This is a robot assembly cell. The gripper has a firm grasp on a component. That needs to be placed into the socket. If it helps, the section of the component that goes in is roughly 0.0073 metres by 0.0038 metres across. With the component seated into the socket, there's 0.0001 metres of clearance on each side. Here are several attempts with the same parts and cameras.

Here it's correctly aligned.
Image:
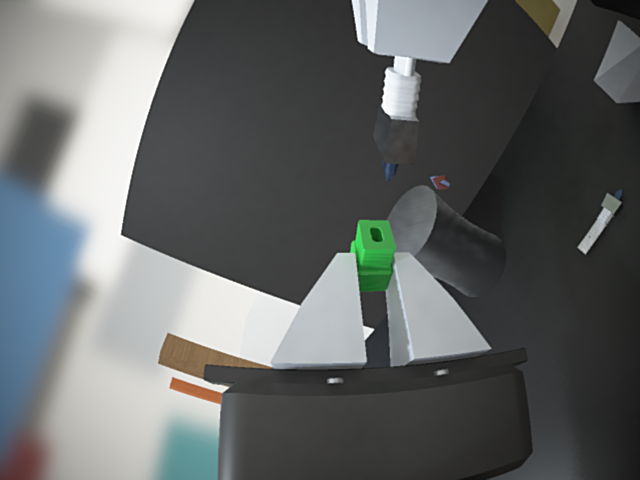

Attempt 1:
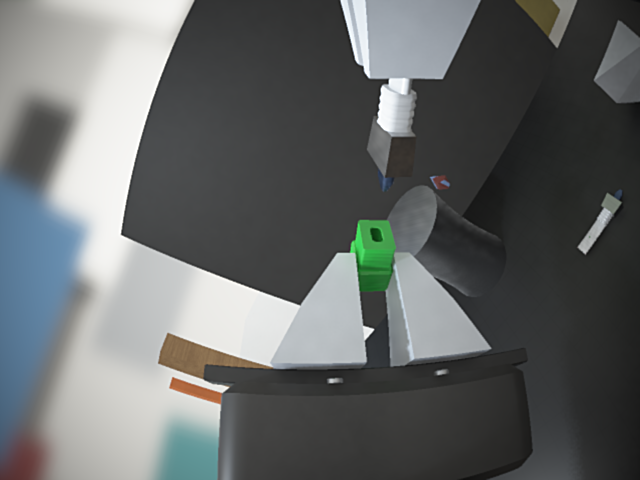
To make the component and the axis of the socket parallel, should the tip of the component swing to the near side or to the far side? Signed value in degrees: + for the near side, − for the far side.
0
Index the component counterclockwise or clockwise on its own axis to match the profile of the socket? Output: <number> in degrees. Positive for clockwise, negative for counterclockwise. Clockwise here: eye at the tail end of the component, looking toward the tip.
9
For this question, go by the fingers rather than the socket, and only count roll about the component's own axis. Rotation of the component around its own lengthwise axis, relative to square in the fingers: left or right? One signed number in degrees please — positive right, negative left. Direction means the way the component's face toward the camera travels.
9
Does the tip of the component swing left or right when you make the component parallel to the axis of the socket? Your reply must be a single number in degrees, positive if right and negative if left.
0

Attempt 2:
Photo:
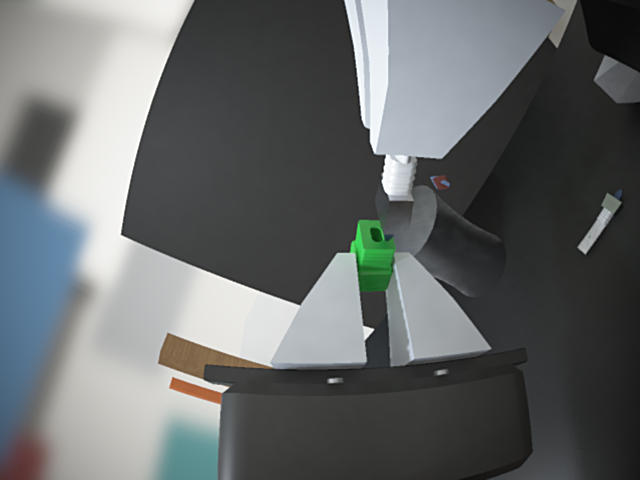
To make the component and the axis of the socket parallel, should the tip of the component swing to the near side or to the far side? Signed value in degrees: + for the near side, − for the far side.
1
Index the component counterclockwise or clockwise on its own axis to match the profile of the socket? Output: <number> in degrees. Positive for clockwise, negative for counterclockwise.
0
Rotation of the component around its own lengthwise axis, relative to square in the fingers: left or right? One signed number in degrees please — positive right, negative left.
0
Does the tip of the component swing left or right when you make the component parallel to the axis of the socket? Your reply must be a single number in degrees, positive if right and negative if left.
-1

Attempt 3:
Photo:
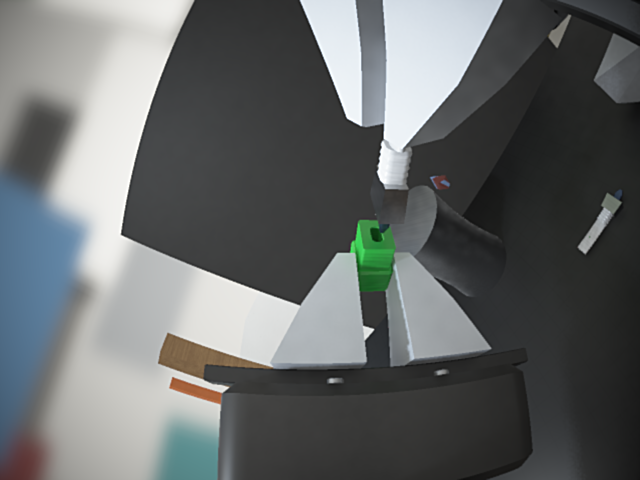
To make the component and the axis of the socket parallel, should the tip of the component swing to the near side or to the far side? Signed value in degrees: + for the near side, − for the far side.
-2
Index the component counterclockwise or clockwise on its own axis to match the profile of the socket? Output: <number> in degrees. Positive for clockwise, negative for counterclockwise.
0
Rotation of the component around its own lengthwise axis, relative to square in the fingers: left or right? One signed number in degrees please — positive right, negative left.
-31
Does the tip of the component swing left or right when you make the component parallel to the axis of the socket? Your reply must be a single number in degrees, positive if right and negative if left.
-1

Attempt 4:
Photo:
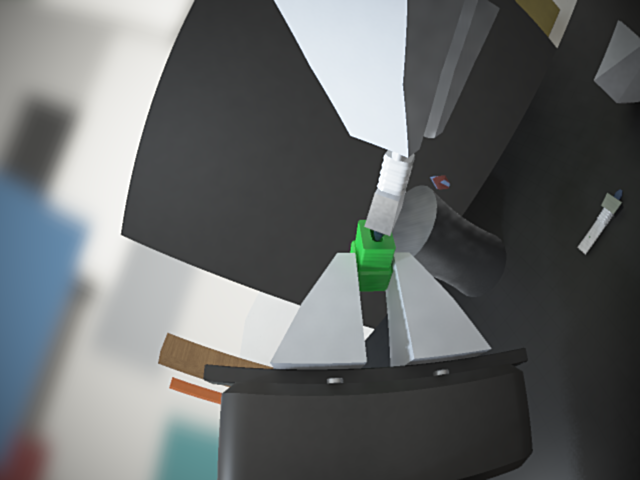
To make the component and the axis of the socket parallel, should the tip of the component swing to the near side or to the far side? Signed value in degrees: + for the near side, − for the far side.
-1
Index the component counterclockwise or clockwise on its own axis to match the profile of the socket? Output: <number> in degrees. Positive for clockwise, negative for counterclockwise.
-26
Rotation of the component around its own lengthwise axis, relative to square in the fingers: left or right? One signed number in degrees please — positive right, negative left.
16
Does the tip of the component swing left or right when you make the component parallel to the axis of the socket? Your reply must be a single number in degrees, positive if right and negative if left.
3

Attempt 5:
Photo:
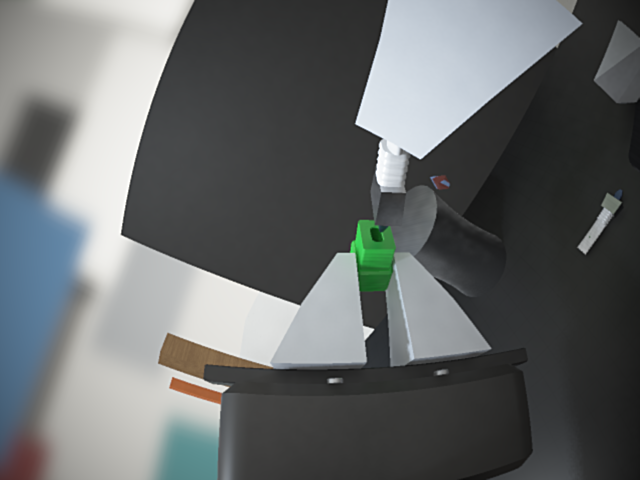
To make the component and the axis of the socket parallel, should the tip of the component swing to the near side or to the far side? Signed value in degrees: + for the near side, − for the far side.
3
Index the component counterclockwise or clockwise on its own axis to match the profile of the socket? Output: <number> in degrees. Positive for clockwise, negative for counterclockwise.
-4
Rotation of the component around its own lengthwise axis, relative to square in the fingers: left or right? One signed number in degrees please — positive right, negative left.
13
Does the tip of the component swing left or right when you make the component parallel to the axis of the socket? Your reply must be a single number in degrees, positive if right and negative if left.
-1

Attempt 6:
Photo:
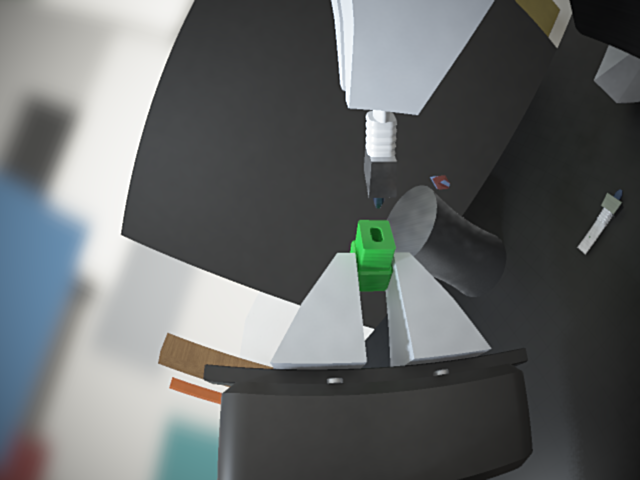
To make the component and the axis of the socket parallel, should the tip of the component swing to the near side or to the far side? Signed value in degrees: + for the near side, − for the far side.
2
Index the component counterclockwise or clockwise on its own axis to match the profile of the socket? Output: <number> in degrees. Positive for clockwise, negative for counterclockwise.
-3
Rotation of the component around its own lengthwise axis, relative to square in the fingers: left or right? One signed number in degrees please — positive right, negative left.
-3
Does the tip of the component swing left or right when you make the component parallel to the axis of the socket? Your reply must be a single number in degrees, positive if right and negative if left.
-5

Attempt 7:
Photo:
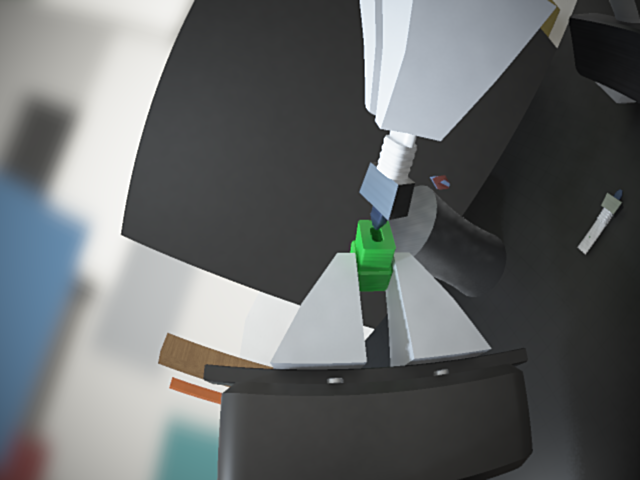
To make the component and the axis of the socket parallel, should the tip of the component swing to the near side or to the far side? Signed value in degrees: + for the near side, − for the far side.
-7
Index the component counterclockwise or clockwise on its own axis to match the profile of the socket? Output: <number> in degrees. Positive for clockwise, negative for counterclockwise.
25
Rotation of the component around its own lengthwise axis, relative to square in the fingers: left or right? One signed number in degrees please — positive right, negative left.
25
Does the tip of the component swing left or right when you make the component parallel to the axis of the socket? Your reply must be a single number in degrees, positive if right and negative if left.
5
